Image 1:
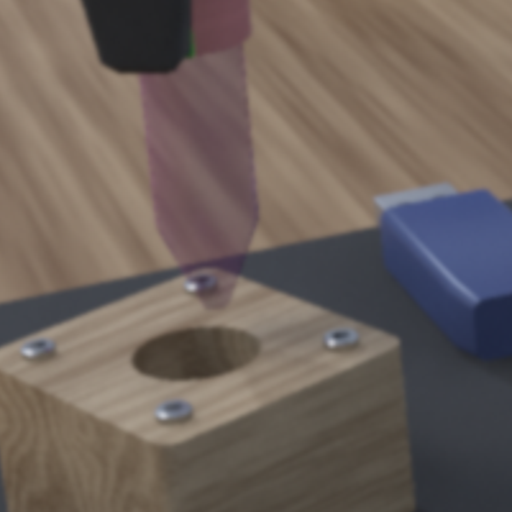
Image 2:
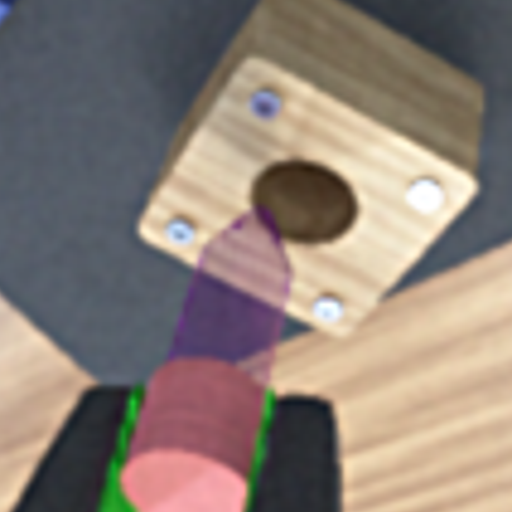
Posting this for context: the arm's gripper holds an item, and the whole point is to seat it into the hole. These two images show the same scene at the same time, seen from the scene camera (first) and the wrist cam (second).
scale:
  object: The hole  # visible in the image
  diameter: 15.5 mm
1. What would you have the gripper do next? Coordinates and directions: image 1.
Move the item 3.0 mm left and 4.4 mm towards the camera. Then guide it straight in.

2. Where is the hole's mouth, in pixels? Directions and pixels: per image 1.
(196, 353)

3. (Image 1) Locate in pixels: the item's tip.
(216, 304)

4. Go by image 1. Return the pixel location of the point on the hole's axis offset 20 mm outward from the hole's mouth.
(176, 194)

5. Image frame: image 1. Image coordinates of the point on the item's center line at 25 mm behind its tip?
(195, 107)

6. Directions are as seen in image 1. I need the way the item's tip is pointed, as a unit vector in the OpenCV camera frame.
[0.09, 0.92, 0.39]

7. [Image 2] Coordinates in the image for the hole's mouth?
(303, 203)

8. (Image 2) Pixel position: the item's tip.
(260, 214)

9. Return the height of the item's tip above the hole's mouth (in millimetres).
3.9 mm

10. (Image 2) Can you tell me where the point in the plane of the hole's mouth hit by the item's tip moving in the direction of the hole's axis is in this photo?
(266, 195)

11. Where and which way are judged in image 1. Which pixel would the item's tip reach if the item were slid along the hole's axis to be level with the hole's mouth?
(219, 335)
